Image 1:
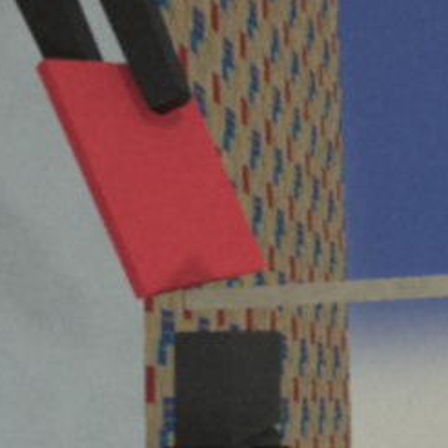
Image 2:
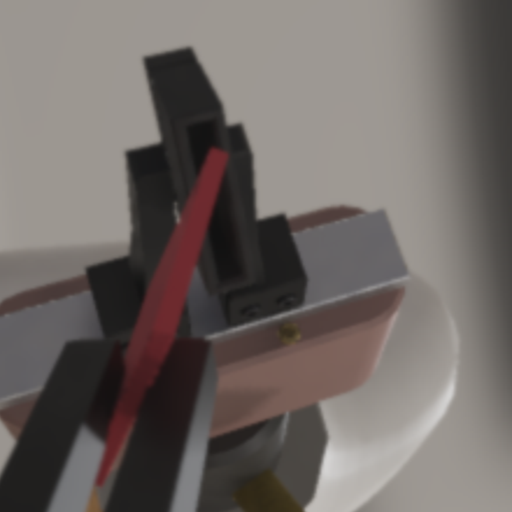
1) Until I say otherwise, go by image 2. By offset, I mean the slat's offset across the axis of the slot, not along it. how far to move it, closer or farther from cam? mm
farther, 4.6 mm
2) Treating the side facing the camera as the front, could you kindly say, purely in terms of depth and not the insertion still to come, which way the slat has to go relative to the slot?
Toward the back
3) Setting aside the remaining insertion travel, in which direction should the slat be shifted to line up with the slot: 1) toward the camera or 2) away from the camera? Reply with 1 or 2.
2
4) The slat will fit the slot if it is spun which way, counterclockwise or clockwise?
counterclockwise
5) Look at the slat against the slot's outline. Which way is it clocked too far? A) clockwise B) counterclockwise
A
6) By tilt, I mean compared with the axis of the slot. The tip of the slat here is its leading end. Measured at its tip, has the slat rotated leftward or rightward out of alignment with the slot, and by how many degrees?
Rightward, 22.9°
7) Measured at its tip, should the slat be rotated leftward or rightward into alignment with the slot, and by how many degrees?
Leftward, 22.9°
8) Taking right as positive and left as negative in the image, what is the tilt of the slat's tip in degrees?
22.9°
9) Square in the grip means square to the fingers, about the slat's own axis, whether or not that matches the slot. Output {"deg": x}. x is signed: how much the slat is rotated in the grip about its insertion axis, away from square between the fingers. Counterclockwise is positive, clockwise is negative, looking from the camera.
{"deg": -27.0}
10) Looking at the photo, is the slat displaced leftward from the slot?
Yes
